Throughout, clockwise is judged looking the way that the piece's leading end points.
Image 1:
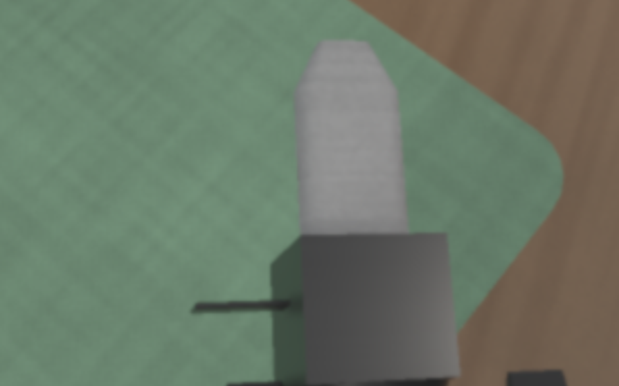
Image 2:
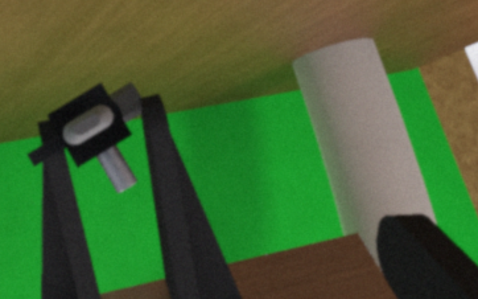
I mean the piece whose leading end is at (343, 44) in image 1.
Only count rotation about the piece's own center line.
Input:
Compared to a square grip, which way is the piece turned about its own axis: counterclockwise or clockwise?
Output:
Clockwise
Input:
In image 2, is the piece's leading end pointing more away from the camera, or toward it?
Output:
Toward
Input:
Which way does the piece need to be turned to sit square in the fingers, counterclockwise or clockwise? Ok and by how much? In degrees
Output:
Counterclockwise, 17°
